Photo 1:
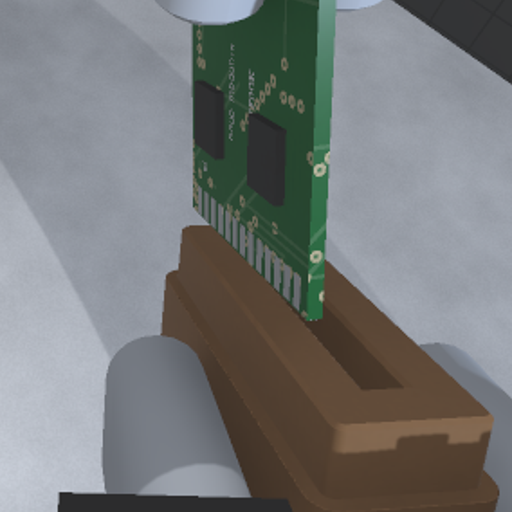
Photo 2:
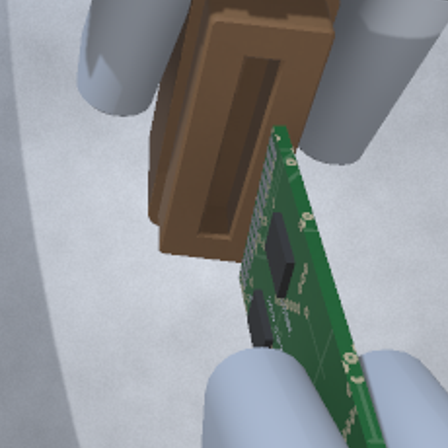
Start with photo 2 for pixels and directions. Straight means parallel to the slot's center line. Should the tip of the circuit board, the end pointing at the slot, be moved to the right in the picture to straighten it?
Yes
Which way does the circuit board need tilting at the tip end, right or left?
Right
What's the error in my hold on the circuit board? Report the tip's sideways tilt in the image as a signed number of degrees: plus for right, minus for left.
-5.3°
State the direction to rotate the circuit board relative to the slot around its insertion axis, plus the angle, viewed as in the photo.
clockwise, 3.5°
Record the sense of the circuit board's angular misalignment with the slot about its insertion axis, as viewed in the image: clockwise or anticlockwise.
anticlockwise
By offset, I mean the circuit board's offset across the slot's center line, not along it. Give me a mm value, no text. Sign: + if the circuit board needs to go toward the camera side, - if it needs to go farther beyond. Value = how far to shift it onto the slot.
7.2
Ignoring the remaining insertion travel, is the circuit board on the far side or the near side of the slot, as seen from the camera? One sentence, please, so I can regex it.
It is on the far side.
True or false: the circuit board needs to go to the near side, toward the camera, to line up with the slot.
True
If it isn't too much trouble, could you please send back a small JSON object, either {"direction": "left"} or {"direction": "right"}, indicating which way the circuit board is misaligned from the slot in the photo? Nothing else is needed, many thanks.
{"direction": "right"}
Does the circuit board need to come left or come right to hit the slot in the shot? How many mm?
Left, 2.2 mm
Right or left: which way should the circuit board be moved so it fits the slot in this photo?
left
